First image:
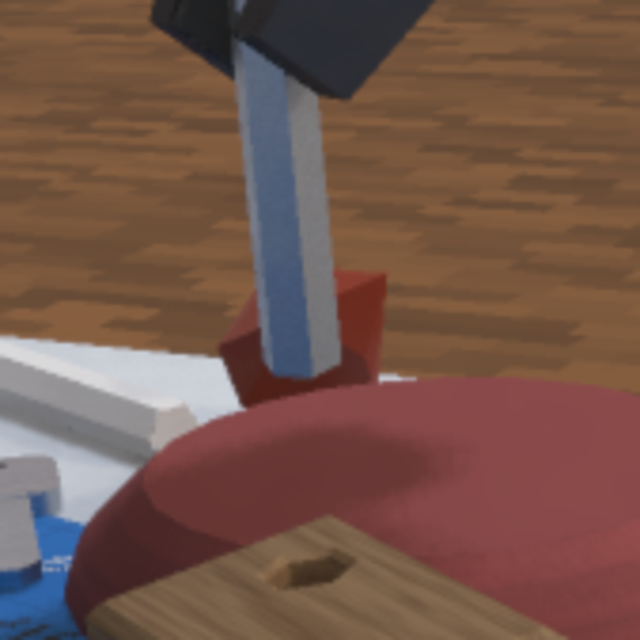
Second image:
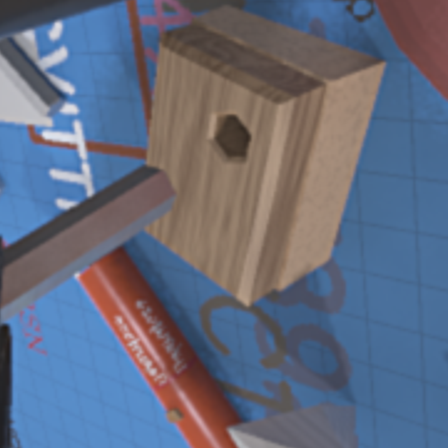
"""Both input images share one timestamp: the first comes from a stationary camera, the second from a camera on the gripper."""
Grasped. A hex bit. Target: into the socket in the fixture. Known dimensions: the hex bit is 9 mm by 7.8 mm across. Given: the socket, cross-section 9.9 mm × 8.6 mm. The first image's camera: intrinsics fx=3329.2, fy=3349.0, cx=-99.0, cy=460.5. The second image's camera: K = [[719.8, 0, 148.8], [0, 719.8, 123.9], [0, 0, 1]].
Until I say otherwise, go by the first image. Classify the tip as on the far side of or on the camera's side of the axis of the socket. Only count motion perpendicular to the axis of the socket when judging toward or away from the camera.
far side

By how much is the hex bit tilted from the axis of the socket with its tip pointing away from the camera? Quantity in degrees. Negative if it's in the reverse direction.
5

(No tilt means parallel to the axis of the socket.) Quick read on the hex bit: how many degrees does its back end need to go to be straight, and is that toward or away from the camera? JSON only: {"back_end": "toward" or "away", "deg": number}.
{"back_end": "away", "deg": 5}

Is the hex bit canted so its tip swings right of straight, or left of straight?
Left

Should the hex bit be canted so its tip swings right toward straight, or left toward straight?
Right

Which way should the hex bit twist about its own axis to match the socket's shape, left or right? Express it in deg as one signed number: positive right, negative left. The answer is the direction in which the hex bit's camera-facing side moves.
15

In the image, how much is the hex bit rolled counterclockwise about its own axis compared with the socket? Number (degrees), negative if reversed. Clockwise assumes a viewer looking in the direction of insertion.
-15
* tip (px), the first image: [302, 365]
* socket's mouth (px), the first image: [307, 568]
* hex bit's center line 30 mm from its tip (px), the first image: [278, 112]
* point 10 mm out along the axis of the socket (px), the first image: [291, 487]
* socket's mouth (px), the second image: [228, 137]
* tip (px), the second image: [159, 185]
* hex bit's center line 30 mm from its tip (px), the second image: [14, 277]
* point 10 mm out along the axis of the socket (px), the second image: [193, 152]
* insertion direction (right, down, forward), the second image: [0.72, -0.27, 0.64]
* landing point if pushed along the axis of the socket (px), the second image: [246, 145]
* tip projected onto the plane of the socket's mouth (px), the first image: [338, 554]

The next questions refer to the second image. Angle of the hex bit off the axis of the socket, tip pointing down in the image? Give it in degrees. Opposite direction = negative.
-6
